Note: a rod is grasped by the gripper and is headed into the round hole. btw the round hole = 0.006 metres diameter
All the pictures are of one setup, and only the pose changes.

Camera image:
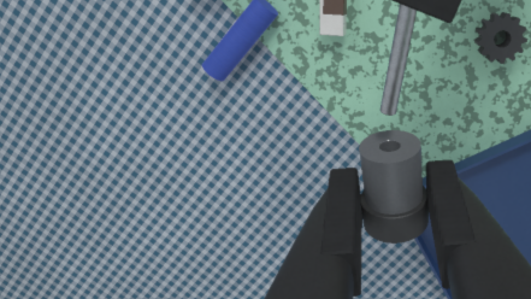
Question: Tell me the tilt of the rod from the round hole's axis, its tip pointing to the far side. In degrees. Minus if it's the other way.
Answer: -5
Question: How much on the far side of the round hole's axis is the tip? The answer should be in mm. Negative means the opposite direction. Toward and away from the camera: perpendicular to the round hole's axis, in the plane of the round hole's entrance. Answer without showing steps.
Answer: 0
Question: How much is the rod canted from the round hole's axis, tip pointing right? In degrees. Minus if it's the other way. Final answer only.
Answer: -15
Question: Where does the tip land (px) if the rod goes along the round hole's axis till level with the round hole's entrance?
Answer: (390, 146)

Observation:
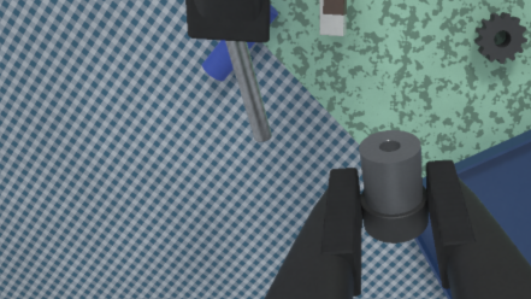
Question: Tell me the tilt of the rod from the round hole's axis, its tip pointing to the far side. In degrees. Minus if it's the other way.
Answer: -2
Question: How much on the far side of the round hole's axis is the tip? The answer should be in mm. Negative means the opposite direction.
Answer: -2
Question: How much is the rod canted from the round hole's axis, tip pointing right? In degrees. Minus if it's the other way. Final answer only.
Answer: 2
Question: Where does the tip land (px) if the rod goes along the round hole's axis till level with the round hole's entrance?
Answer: (271, 169)

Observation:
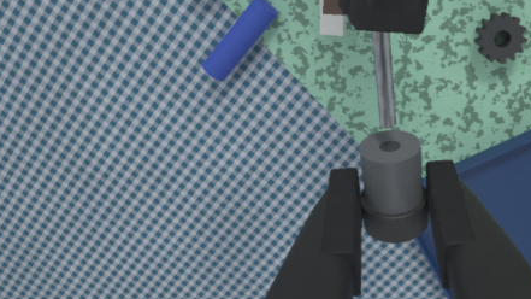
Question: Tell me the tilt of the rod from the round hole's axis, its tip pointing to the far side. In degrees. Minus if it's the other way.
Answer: 0
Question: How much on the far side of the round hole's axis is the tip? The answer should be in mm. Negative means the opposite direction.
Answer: 0
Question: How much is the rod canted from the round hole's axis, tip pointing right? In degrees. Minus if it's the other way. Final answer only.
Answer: 0
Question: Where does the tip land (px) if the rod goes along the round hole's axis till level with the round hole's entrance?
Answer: (389, 145)

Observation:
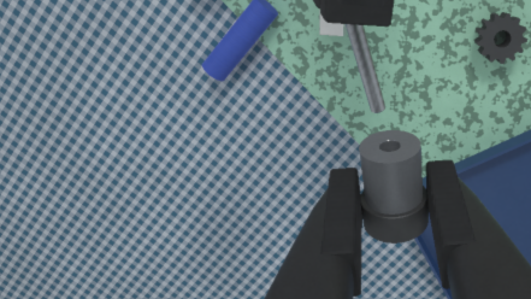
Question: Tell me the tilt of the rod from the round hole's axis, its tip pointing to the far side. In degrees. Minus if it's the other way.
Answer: 3
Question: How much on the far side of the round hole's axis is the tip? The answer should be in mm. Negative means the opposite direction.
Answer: 8
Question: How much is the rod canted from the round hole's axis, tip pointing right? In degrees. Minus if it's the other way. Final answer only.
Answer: 9
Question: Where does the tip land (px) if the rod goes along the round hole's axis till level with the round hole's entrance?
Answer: (380, 132)
